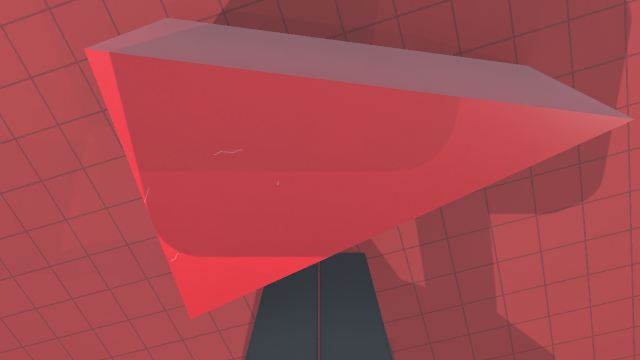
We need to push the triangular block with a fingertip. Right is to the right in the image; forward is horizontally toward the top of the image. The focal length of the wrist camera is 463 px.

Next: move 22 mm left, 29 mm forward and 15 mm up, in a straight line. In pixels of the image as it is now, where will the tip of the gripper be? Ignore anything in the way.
(177, 209)

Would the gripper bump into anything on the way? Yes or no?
Yes

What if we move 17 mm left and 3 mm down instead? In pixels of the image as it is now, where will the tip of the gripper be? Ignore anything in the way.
(242, 284)
